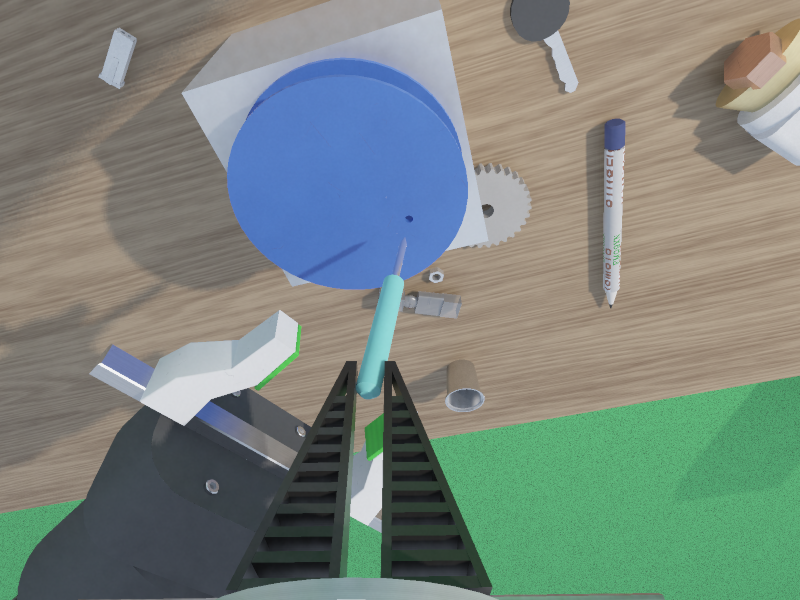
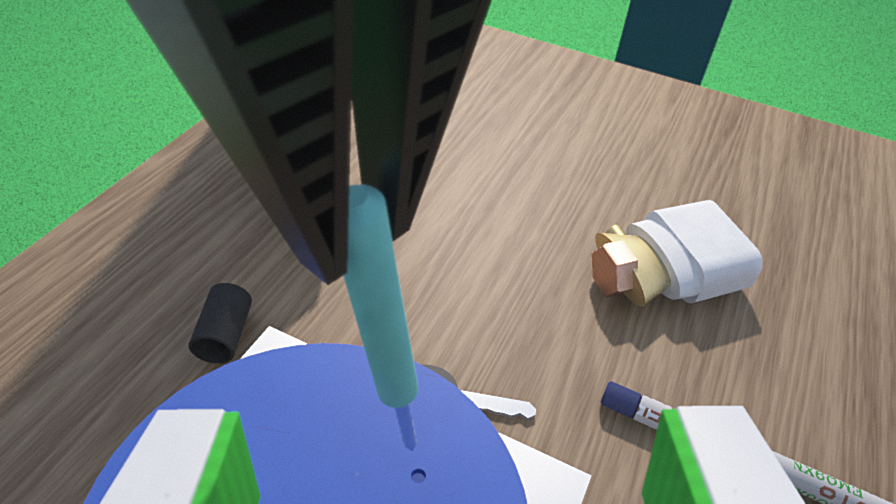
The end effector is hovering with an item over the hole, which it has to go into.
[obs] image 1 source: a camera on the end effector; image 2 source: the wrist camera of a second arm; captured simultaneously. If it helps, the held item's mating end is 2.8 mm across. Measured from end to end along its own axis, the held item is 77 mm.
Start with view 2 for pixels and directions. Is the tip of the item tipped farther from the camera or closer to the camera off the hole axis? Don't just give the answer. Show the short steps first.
Tip at (412, 450)
50 mm back along its center line: (381, 321)
If it were straight, that would be at (419, 292)
The difference has a component of 28.5 px closer to the camera
At about 5.05 px/mm, that's 28.5 / 5.05 = 5.6 mm
Its tail end leans asin(5.6 / 50) = 6° that way, so its tip points farther from the camera
=> Farther

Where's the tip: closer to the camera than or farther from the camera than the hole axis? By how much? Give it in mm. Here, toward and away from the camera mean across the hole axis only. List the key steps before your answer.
View 2: tip at (412, 450), hole at (418, 475)
View 1: tip at (404, 237), hole at (408, 219)
Let g be the gap along the axis, d the offset away from view 2's camera, and s the offset to the right in view 2
s ≈ -1.7 mm
In view 2 it looks 5.0 mm out along the axis: 0.44 g + 0.9 d + 0.01 s = 5.0
In view 1 it looks 7.0 mm out along the axis: 0.55 g - 0.52 d + 0.66 s = 7.0
Solving: g = 13.7 mm, d = -1.1 mm
=> 1.1 mm closer

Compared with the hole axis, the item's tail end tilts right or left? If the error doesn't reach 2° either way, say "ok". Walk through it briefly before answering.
Tip at (412, 450)
50 mm back along its center line: (381, 321)
If it were straight, that would be at (419, 292)
The difference has a component of 35.4 px left
At about 6.58 px/mm, that's 35.4 / 6.58 = 5.4 mm
Its tail end leans asin(5.4 / 50) = 6° that way, so its tip points right
=> Left
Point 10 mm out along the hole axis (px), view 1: (409, 233)
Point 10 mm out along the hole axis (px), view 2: (419, 454)
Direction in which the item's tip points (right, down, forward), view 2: [0.04, 0.61, 0.79]
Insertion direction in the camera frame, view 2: [-0.07, 0.70, 0.72]
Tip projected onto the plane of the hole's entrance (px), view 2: (410, 480)
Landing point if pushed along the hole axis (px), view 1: (404, 218)

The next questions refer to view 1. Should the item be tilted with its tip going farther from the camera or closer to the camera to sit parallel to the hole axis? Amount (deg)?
1° closer
